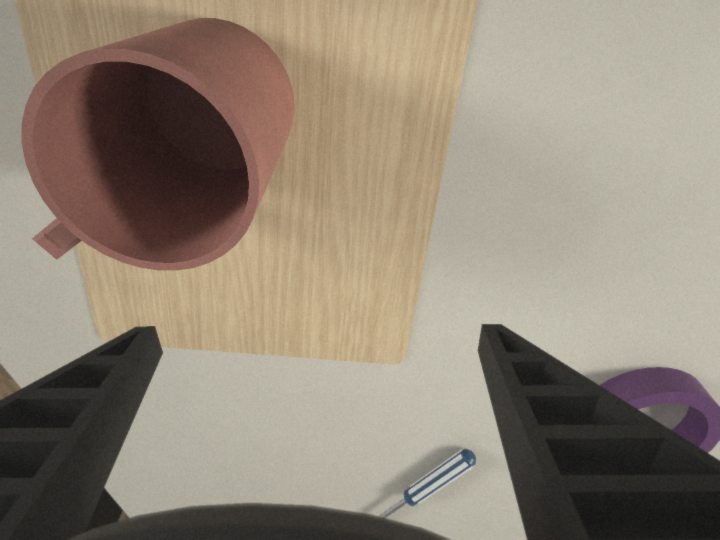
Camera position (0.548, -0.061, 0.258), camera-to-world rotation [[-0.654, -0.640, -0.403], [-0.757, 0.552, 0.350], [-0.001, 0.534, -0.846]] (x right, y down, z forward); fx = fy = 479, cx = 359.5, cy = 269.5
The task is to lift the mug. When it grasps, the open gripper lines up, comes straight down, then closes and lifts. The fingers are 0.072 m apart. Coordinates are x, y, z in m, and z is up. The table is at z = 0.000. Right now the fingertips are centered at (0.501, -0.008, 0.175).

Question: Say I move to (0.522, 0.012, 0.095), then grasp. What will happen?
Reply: It's held firmly, and lifts cleanly.
